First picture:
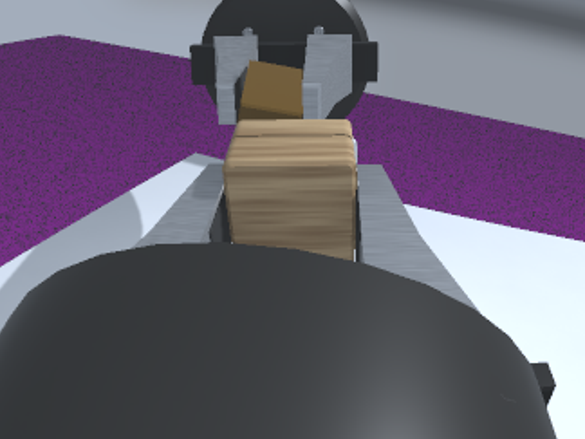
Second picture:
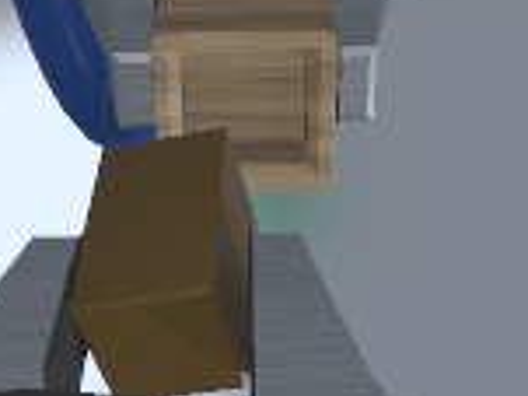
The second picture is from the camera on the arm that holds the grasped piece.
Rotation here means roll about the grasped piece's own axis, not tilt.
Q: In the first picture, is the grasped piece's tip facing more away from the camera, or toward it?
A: Toward
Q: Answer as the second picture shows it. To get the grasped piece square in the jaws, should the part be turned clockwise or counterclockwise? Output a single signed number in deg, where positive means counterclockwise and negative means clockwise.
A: -13
